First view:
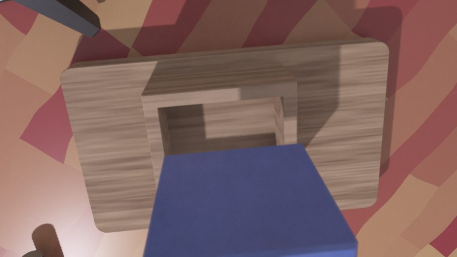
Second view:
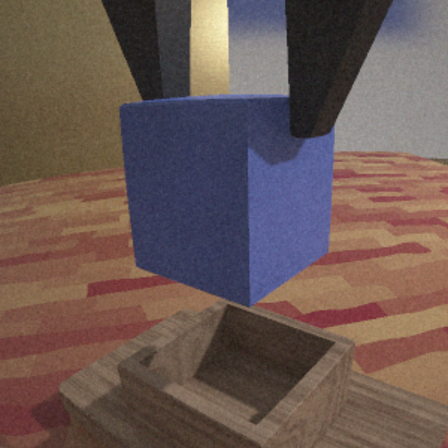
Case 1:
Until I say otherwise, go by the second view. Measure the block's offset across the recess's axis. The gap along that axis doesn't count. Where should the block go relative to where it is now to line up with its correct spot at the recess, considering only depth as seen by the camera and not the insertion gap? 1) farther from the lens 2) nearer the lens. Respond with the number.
2
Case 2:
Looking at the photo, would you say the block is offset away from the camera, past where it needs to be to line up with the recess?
Yes
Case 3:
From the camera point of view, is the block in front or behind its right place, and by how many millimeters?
Behind, 2 mm
